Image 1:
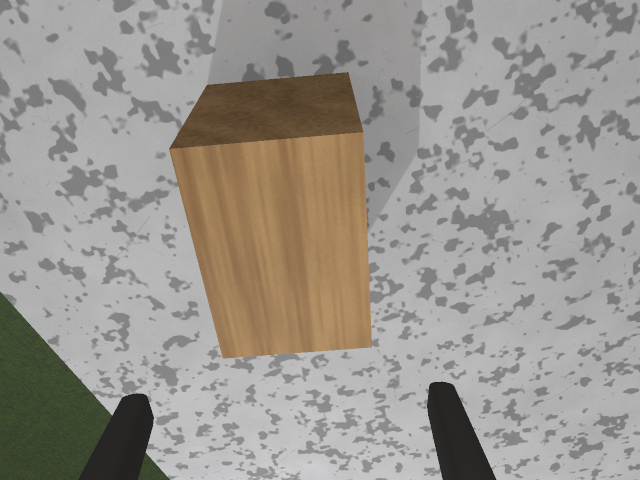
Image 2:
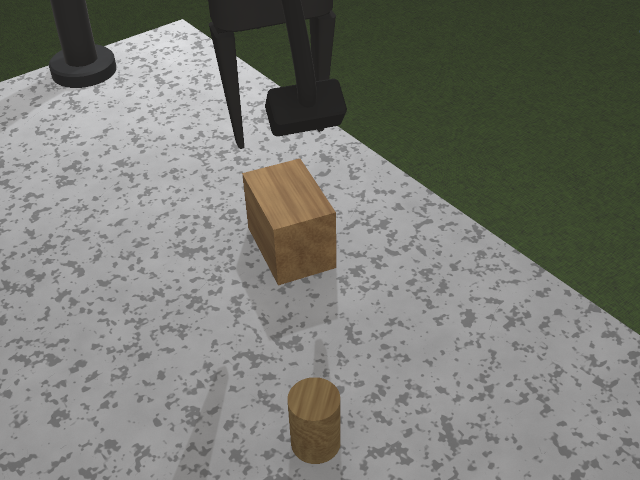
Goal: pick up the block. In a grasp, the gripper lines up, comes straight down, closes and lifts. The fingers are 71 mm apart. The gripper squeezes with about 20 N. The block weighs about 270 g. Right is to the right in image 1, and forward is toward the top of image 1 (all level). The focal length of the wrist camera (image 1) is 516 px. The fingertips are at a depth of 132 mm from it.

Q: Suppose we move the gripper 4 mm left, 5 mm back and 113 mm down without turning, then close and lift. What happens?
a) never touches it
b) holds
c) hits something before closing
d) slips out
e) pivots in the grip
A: b

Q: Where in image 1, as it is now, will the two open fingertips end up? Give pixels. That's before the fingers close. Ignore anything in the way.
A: (207, 209) and (367, 203)

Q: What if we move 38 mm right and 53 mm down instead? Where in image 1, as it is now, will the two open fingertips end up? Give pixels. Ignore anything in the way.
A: (301, 281) and (507, 273)

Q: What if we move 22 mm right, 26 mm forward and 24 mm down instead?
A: (240, 267) and (504, 257)
